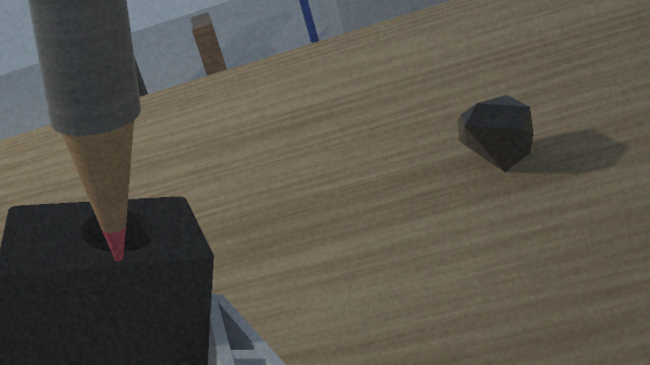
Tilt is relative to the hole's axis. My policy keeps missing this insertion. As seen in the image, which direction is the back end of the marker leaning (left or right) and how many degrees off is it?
Left, 9 degrees
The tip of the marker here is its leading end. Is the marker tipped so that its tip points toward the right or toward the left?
Its tip points toward the right.
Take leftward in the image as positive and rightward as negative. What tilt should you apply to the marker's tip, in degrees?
9°
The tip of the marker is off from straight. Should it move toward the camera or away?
toward
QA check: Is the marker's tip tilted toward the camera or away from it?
The tip is tilted 6° away from the camera.
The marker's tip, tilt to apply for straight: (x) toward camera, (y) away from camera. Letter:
x
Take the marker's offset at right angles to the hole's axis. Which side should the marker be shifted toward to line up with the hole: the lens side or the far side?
the far side
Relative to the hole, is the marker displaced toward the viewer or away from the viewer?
Toward the viewer
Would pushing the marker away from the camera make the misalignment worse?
No
